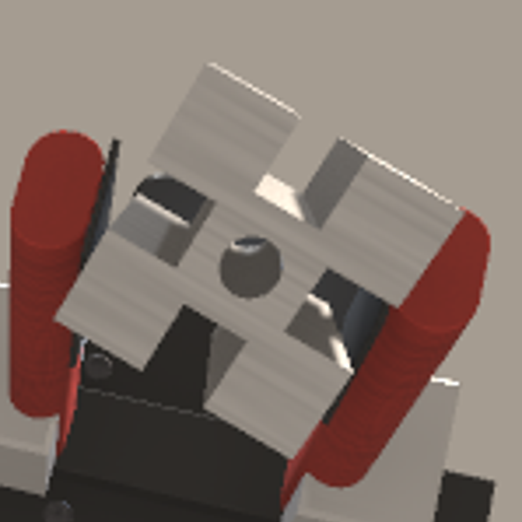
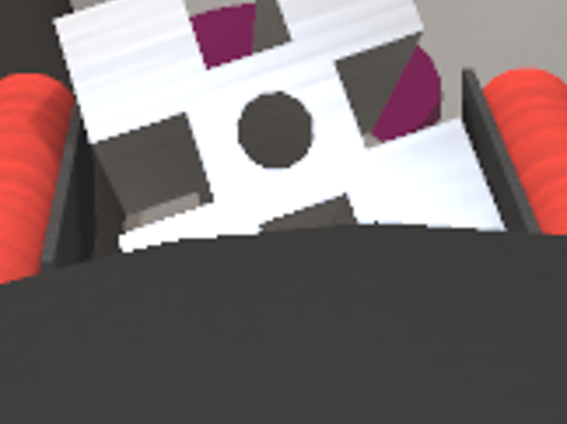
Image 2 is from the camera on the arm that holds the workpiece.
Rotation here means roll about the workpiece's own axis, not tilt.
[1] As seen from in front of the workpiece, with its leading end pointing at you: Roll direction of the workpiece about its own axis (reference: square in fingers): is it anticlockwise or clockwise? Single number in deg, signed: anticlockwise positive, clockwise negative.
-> -18
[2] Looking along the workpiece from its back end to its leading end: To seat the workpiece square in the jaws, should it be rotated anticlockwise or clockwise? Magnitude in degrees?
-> 18 degrees clockwise
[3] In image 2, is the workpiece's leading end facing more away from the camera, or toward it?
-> Away
